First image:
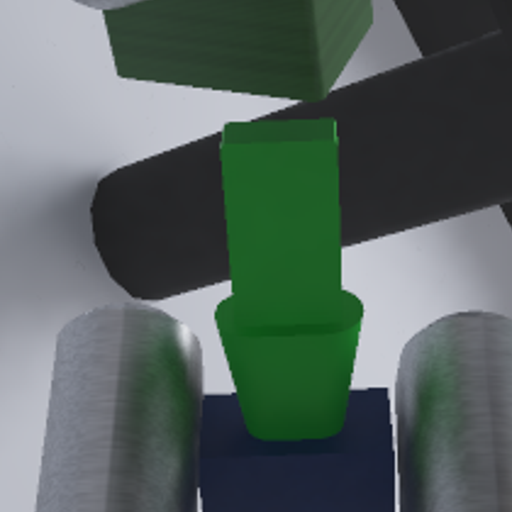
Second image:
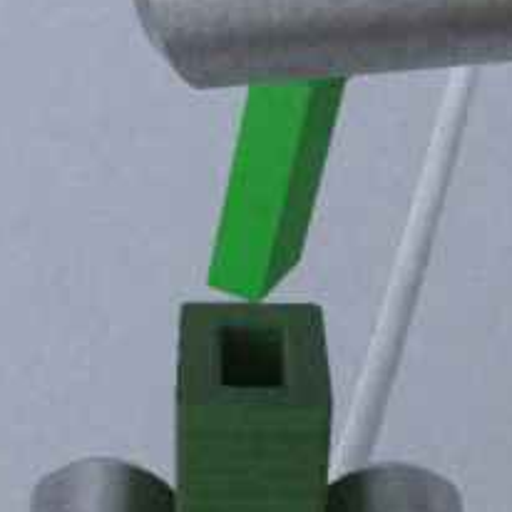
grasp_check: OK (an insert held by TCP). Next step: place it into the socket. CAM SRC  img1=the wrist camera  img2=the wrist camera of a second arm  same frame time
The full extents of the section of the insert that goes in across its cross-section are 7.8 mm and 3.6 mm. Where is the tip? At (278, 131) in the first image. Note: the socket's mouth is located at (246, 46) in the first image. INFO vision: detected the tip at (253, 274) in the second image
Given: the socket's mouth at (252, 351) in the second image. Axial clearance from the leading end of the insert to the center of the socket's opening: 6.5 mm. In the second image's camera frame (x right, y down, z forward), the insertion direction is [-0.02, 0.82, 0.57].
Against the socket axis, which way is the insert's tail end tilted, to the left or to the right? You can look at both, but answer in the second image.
right

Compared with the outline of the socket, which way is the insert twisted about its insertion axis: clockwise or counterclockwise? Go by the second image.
It's twisted clockwise.

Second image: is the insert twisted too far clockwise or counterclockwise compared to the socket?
clockwise

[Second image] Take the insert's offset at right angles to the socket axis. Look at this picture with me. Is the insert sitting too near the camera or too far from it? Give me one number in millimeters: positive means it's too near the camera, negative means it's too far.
+1.4 mm

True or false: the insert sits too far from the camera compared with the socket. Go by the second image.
False
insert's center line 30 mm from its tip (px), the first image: (298, 478)
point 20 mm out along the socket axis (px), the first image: (283, 280)
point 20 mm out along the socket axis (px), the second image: (262, 56)
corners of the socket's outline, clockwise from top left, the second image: (220, 321), (282, 322), (286, 384), (220, 383)
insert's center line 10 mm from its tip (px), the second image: (289, 126)
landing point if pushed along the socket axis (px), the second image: (251, 362)
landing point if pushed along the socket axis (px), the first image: (266, 47)
